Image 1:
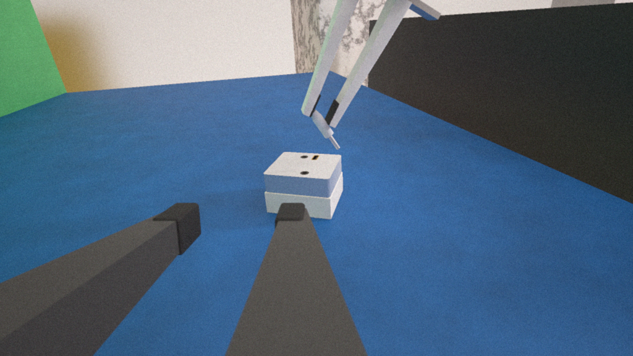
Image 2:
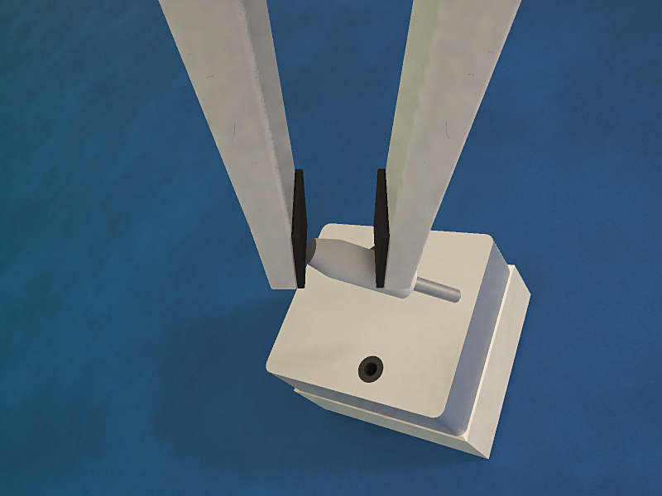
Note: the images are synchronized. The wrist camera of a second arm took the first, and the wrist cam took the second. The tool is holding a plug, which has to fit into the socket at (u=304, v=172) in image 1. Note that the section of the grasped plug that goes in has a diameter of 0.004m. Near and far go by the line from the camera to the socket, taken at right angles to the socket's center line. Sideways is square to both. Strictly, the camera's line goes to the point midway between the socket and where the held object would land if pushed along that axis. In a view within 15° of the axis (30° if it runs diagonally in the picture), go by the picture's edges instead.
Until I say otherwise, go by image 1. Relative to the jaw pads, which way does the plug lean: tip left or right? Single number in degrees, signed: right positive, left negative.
+59

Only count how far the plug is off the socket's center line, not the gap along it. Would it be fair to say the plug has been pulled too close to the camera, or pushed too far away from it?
pushed

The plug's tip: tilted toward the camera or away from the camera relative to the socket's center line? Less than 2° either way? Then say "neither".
away

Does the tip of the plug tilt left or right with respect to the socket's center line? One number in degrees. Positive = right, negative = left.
+31

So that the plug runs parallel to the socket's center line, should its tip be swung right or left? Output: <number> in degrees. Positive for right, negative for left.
-31
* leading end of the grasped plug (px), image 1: (338, 148)
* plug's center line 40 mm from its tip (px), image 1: (317, 117)
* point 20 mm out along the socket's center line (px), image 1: (303, 154)
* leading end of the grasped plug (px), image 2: (457, 296)
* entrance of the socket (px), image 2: (370, 369)
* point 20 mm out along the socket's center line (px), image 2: (341, 346)
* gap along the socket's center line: 20.3 mm
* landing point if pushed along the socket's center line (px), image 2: (479, 325)
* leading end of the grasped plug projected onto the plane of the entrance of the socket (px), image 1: (338, 166)
